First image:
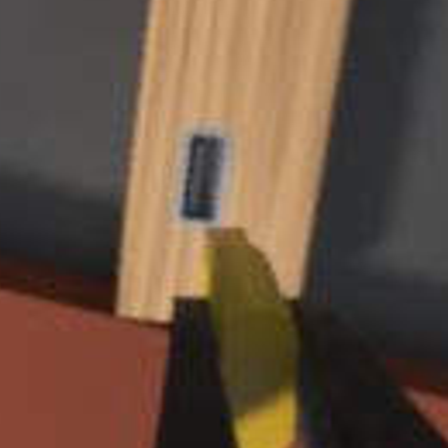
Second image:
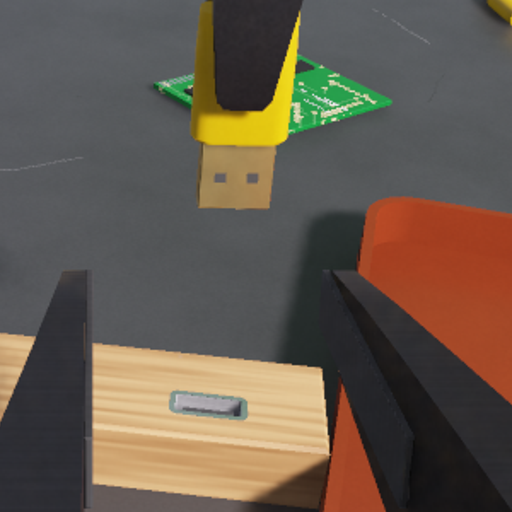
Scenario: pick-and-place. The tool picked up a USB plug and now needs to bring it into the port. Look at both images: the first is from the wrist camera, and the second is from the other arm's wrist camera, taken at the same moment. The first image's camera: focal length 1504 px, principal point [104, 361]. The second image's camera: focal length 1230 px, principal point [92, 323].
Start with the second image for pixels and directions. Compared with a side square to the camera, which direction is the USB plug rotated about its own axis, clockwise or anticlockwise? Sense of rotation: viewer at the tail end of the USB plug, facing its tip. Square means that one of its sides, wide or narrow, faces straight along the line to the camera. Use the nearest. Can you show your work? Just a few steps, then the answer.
Across its tip, its midline runs from [196, 202] to [267, 203]
Square to the camera, that would run from [196, 200] to [268, 206]
So it's rolled about 8° anticlockwise
Answer: anticlockwise
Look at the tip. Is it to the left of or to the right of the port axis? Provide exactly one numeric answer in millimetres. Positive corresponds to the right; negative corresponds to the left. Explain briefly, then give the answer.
Tip at [232, 203], port at [208, 405]
Gap along the axis ≈ 42.9 mm
Pushed straight in, it lands at [203, 405]
Its miss has a component of 5.2 px to the left
Scale that way ≈ 5.37 px/mm
Offset = 5.2 / 5.37 = 1.0 mm
Answer: -1.0
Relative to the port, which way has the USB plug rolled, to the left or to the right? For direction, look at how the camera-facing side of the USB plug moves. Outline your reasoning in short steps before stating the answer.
Across its tip, its midline runs from [196, 202] to [267, 203]
Matched to the port, that would run from [196, 200] to [268, 205]
So it's rolled about 6° to the right
Answer: right
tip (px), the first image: [223, 277]
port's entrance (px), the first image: [202, 178]
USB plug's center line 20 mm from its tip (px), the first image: [242, 337]
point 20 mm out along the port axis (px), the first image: [211, 223]
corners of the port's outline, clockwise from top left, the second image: [175, 393], [241, 401], [241, 417], [174, 409]
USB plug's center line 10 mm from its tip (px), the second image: [237, 148]
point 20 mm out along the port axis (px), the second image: [221, 316]
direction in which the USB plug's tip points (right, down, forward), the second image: [-0.02, 0.84, 0.54]
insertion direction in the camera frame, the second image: [-0.06, 0.83, 0.56]
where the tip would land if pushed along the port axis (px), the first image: [203, 172]
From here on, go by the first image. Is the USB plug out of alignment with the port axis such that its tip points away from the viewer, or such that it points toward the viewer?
away
